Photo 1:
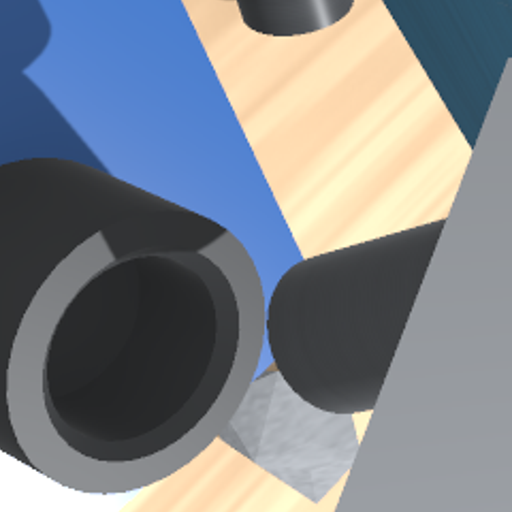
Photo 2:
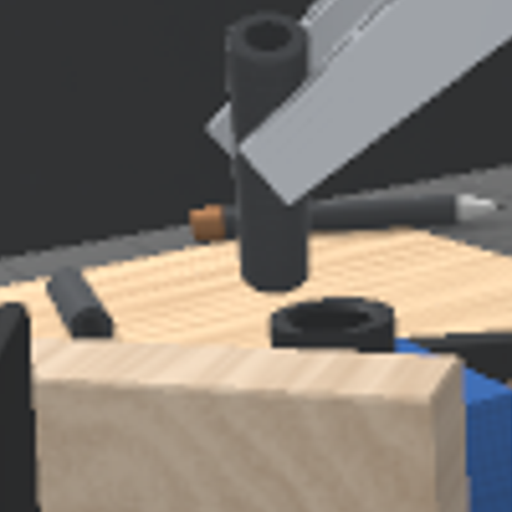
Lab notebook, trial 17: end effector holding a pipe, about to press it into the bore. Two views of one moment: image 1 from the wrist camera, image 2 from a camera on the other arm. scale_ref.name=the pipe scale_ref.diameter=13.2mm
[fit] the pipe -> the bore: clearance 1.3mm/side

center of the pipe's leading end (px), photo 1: [337, 334]
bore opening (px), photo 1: [147, 355]
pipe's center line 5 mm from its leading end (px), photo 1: [376, 325]
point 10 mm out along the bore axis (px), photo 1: [235, 399]
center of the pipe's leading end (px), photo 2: [275, 268]
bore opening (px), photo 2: [331, 315]
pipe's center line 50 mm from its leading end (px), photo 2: [267, 46]
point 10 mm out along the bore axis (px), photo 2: [328, 264]
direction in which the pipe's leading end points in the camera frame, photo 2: [-0.02, 0.66, 0.75]
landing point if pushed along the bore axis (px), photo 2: [279, 323]
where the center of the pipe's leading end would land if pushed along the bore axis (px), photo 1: [245, 292]
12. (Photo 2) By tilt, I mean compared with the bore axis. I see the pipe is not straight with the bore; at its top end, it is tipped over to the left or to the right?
It is tipped to the right.
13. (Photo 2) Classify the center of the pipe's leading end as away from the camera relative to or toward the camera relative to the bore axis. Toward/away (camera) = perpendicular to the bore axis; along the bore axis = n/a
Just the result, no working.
toward
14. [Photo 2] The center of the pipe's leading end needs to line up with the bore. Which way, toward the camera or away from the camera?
away
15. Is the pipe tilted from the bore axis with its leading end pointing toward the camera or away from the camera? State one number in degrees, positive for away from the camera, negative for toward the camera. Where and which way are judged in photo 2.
+30
